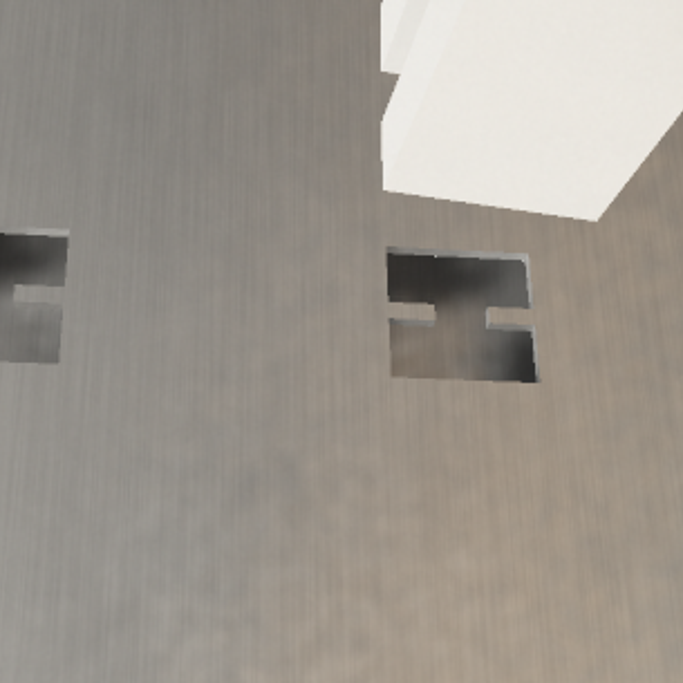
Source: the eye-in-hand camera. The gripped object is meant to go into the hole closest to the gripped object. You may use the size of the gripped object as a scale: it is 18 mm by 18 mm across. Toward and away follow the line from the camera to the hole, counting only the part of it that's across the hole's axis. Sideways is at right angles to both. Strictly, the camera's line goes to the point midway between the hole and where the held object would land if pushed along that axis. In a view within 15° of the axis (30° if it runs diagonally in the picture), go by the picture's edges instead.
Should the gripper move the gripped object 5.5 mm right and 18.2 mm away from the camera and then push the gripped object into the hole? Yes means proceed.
No. Swing the gripped object's back end 6° left, pivoting on its tip. Then make that move, and push it straight in.
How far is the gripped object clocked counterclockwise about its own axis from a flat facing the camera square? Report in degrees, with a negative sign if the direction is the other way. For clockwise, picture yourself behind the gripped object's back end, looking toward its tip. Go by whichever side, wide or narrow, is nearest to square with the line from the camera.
25
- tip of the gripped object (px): (486, 113)
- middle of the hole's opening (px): (462, 313)
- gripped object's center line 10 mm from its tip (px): (536, 19)
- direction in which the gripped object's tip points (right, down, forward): [-0.21, 0.31, 0.93]
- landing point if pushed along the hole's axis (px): (379, 406)
